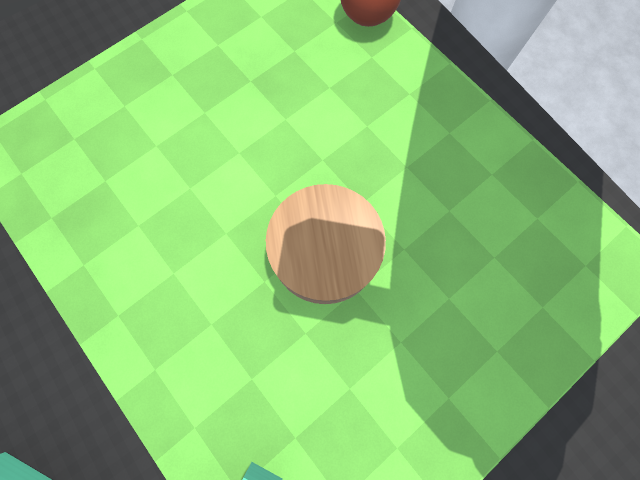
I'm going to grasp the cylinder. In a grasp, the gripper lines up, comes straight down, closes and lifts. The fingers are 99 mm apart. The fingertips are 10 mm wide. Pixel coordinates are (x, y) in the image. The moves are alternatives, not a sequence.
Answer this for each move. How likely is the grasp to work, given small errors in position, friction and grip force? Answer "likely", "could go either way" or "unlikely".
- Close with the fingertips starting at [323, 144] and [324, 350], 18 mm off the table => likely
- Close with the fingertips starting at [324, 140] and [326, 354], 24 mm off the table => unlikely
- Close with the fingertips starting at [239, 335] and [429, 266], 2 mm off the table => unlikely
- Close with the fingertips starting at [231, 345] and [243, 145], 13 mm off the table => unlikely
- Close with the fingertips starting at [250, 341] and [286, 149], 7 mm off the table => unlikely
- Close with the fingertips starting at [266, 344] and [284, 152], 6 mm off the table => unlikely
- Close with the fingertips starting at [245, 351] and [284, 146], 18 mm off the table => unlikely
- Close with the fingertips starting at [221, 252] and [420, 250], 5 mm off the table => likely
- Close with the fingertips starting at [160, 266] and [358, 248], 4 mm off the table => unlikely
